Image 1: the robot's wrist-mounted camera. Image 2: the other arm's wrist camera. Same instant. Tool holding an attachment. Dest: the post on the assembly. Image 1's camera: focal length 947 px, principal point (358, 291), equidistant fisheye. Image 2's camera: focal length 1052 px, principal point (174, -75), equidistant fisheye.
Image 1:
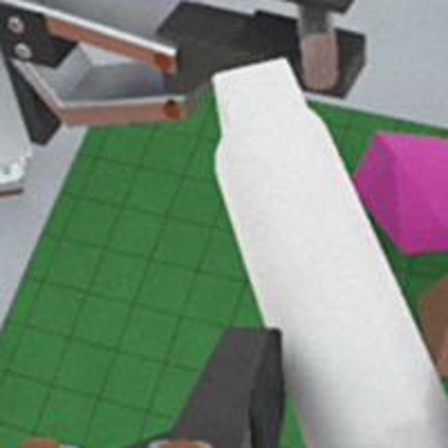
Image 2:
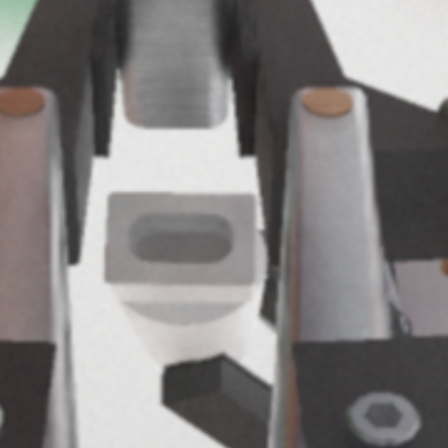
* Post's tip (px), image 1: (319, 61)
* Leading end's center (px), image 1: (255, 109)
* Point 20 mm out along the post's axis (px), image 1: (328, 133)
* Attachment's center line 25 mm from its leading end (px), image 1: (291, 204)
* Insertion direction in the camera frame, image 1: [-0.10, -0.80, 0.59]
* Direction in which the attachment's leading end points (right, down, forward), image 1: [-0.31, -0.75, 0.59]
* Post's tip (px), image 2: (175, 108)
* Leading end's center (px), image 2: (180, 238)
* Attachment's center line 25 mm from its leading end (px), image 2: (187, 275)
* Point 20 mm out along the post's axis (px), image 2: (177, 181)
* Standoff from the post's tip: 13 mm
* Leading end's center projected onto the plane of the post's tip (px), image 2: (179, 193)
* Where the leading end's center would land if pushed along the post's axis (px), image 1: (253, 64)
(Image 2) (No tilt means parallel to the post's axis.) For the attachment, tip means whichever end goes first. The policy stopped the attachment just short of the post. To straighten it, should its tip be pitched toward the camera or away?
Its tip should be pitched away from the camera.
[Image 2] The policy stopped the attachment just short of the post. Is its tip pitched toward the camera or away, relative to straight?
Its tip is pitched toward the camera.
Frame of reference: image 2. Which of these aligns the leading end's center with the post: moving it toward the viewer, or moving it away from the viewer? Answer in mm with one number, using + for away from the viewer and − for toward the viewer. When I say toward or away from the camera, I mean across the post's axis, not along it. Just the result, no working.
13
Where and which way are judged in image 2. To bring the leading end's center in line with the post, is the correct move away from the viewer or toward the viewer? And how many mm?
13 mm away
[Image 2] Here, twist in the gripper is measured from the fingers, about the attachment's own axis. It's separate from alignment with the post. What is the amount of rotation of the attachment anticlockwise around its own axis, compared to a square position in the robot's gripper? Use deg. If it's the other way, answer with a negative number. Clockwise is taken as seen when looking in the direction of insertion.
0.4
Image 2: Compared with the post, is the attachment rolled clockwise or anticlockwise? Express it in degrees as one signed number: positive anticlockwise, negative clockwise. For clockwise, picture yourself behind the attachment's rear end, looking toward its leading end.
0.0
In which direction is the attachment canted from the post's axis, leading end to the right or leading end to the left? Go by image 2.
Left
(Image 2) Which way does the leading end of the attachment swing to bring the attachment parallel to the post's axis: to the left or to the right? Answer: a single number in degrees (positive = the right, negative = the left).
2.0
